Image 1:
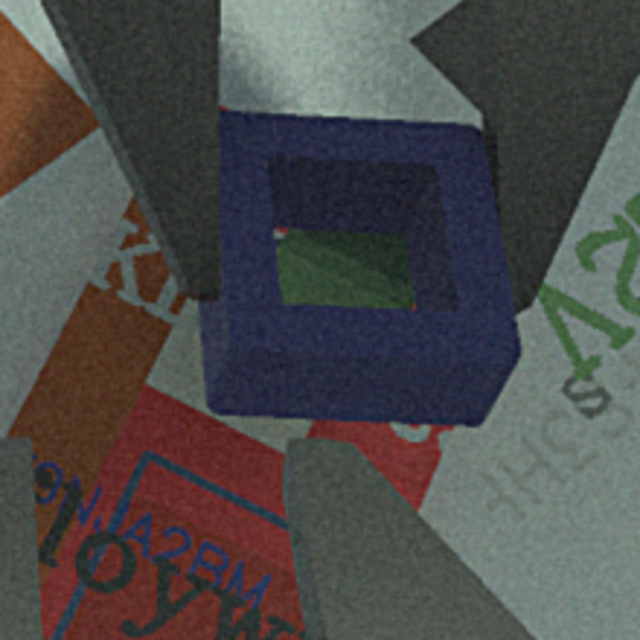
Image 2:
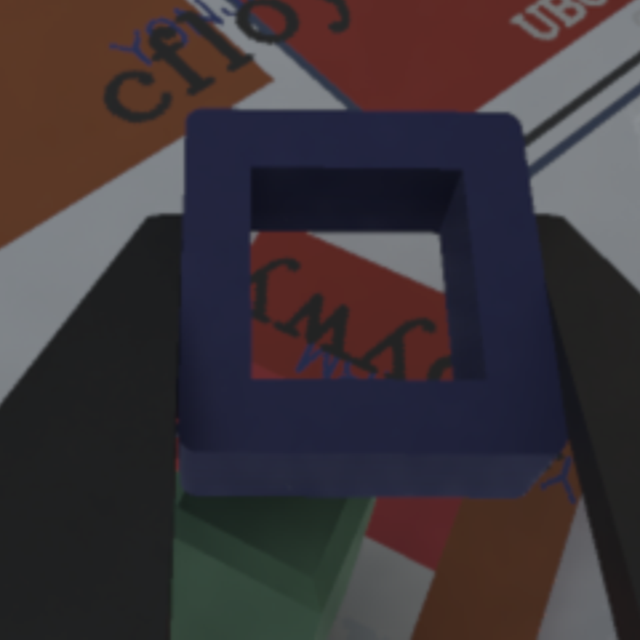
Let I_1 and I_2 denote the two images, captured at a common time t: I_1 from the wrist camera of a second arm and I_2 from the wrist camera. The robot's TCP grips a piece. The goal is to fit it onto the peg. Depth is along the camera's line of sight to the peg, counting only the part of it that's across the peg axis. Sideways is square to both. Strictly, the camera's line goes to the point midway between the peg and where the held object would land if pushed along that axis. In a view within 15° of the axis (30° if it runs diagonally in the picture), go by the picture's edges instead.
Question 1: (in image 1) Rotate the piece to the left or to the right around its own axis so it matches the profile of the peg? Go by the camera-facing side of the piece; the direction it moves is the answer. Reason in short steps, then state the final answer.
Across its lower end, its midline runs from (196, 294) to (467, 307)
Matched to the peg, that would run from (206, 243) to (461, 360)
So it's rolled about 27° to the right
=> Left

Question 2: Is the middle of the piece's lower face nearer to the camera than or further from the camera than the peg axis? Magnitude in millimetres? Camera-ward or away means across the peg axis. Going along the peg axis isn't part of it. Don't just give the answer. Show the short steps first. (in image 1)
Image 1: lower end at (332, 301), peg at (375, 215)
Image 2: lower end at (346, 326), peg at (275, 476)
Let g be the gap along the axis, d the offset away from image 1's camera, and s the offset to the right in image 1
s ≈ 0.4 mm
In image 1 it looks -12.2 mm out along the axis: 0.47 g + 0.88 d = -12.2
In image 2 it looks 16.3 mm out along the axis: 0.42 g - 0.87 d + 0.28 s = 16.3
Solving: g = 4.7 mm, d = -16.4 mm
=> 16.4 mm nearer

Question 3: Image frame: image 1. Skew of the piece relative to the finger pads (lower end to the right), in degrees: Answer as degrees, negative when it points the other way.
1

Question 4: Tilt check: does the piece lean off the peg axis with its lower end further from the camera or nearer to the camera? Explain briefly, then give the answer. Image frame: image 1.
Lower end at (332, 301)
10 mm back along its center line: (350, 258)
If it were straight, that would be at (349, 270)
The difference has a component of 12.1 px further from the camera
At about 7.24 px/mm, that's 12.1 / 7.24 = 1.7 mm
Its back end leans asin(1.7 / 10) = 10° that way, so its lower end points nearer to the camera
=> Nearer
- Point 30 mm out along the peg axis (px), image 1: (430, 113)
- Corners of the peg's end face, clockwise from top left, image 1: (345, 146), (447, 195), (406, 286), (302, 235)
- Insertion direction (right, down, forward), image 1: [-0.05, 0.47, 0.88]
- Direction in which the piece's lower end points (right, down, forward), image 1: [-0.08, 0.61, 0.78]
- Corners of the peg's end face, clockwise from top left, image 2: (241, 384), (370, 447), (312, 578), (176, 507)
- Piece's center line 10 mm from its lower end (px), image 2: (356, 291)
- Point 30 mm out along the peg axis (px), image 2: (303, 322)
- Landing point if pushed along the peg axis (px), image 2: (341, 349)
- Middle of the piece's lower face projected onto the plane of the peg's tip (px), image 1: (324, 315)

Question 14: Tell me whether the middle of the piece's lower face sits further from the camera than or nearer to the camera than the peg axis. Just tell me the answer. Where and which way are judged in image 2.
Further
